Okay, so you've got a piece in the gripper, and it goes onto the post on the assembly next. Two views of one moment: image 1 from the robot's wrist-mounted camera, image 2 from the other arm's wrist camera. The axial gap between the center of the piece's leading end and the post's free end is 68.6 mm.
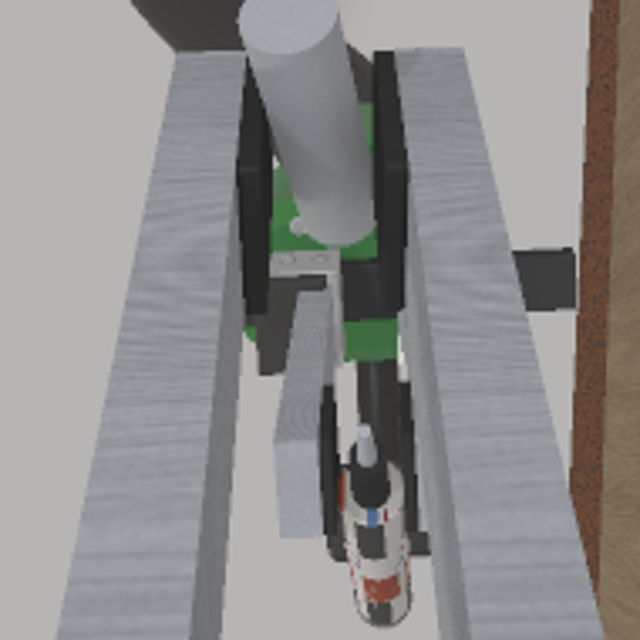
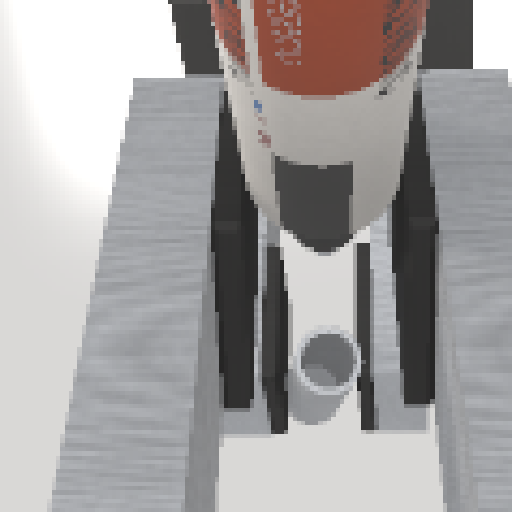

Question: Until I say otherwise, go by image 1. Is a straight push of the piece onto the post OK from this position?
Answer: Not yet. Swing the piece's rear end 5° right, pivoting on its leading end. Then push it straight on.
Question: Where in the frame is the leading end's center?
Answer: [340, 211]
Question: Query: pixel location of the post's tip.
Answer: [364, 431]
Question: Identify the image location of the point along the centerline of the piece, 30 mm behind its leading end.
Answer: [299, 58]
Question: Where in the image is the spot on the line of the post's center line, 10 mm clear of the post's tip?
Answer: [361, 406]
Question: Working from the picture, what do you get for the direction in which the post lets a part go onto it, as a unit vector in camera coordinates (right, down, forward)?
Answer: [0.04, 0.62, 0.78]
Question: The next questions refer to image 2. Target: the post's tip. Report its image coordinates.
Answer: [324, 245]
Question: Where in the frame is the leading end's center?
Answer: [328, 360]
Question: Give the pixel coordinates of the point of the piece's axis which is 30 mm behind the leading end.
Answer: [314, 389]
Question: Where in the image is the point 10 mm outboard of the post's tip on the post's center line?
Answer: [325, 268]
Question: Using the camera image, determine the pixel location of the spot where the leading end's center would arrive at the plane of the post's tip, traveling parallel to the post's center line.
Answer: [326, 244]
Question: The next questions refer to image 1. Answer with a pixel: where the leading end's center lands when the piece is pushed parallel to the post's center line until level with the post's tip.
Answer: [365, 431]
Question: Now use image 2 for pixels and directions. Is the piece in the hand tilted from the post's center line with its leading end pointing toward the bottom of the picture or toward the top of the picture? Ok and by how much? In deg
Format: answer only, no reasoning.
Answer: Down, 1°
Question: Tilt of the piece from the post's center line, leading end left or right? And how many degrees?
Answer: Right, 5°
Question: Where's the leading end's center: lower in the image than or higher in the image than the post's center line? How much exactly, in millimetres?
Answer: Higher, 0.1 mm
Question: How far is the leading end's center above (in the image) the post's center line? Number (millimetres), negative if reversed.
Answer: 0.1
